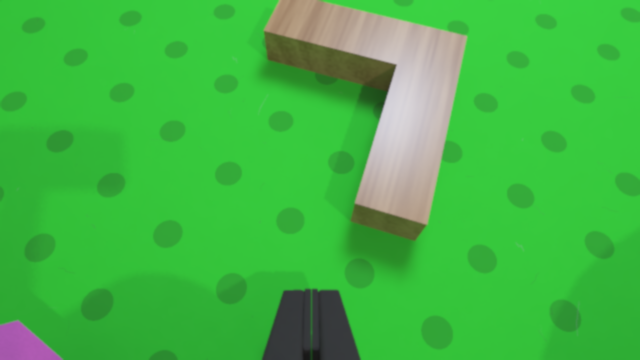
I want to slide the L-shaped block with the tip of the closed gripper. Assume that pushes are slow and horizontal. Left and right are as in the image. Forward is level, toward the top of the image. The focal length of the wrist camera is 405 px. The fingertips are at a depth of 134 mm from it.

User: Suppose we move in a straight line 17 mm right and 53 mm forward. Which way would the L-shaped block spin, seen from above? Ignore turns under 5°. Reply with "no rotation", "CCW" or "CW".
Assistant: no rotation

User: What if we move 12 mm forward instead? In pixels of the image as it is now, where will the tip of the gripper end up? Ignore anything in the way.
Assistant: (311, 270)
